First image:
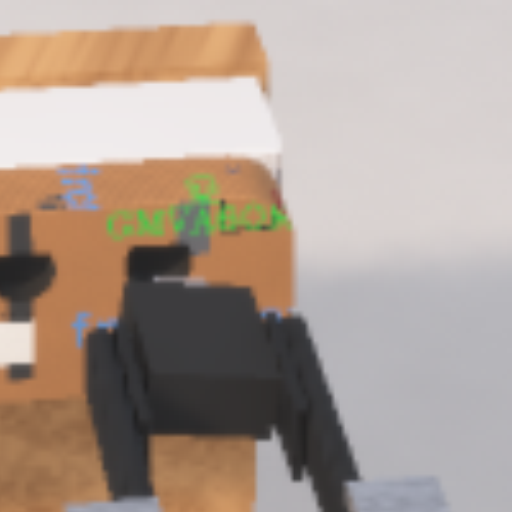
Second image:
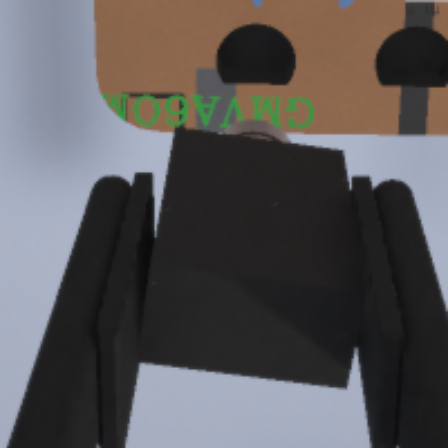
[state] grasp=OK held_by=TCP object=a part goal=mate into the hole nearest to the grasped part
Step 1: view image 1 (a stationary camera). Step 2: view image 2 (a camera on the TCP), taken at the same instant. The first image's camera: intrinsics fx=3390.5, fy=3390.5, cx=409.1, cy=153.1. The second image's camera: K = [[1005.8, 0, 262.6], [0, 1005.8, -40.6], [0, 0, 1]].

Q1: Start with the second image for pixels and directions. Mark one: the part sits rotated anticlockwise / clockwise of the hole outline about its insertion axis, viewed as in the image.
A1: clockwise

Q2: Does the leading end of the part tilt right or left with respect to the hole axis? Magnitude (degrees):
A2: 0 degrees

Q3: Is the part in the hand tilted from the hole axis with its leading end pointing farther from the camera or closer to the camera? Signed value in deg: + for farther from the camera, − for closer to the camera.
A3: -1

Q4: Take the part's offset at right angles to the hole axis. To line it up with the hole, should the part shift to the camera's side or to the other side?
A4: the camera's side
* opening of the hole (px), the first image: (158, 263)
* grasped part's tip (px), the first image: (177, 294)
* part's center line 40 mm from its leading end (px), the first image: (211, 405)
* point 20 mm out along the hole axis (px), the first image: (174, 316)
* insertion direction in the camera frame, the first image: [-0.21, -0.48, 0.85]
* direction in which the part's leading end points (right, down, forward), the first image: [-0.21, -0.46, 0.86]
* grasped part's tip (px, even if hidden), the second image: (253, 155)
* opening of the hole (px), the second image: (255, 61)
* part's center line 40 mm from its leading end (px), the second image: (250, 325)
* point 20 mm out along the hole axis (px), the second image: (255, 110)
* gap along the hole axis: 22.2 mm
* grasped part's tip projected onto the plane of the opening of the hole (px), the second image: (254, 95)
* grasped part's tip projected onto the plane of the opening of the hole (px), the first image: (160, 235)

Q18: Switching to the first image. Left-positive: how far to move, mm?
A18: 1.8 mm

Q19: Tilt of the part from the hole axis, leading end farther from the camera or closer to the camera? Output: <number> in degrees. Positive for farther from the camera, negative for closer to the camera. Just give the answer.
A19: 1

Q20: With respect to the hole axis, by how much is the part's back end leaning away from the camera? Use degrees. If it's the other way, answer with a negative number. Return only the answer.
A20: -1
